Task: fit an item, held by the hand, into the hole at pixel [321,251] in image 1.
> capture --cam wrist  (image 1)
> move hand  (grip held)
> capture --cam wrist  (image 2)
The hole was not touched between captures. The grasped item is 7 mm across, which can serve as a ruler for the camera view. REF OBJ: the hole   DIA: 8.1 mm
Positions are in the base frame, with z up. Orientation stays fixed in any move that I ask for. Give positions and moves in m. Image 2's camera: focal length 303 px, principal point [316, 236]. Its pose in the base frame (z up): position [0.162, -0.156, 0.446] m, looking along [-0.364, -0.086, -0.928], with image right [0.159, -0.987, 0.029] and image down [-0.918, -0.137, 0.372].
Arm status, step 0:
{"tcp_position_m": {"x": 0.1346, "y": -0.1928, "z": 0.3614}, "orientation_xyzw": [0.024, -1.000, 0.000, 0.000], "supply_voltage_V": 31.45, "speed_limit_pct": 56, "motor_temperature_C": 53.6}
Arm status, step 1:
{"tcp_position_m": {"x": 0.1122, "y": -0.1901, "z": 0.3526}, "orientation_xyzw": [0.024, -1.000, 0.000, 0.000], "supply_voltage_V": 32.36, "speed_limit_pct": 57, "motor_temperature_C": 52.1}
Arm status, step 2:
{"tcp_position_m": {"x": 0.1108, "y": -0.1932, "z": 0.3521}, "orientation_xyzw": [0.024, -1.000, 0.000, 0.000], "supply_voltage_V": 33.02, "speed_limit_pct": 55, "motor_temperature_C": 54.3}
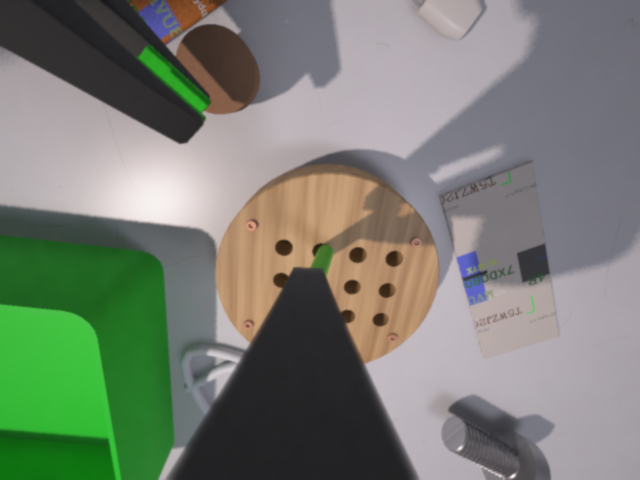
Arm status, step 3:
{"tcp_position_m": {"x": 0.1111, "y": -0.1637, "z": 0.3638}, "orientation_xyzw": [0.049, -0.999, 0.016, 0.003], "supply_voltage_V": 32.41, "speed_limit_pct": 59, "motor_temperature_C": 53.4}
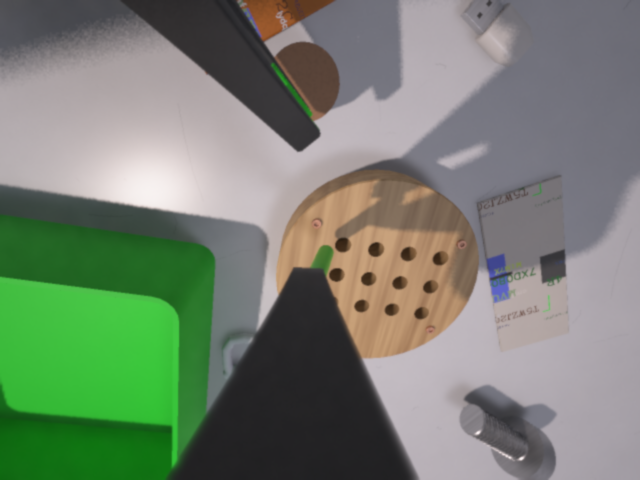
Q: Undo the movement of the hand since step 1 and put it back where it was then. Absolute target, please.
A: {"x": 0.1122, "y": -0.1901, "z": 0.3526}

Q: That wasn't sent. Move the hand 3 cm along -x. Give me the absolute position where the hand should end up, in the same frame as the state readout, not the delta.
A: {"x": 0.0811, "y": -0.1637, "z": 0.3638}
